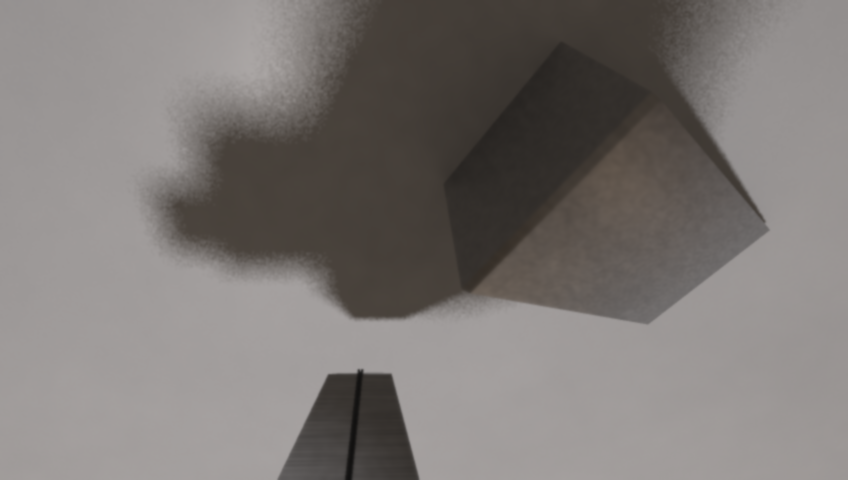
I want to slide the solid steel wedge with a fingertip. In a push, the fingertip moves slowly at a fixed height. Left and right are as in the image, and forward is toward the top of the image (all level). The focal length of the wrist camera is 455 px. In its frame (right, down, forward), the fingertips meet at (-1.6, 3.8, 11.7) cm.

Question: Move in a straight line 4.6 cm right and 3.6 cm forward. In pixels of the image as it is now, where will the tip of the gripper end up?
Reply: (558, 272)

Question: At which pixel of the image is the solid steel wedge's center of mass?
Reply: (600, 208)

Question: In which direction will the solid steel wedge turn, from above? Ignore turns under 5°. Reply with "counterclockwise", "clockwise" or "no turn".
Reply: no turn

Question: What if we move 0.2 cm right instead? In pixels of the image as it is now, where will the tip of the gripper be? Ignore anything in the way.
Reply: (369, 387)

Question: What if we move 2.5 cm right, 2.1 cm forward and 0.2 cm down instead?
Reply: (460, 317)
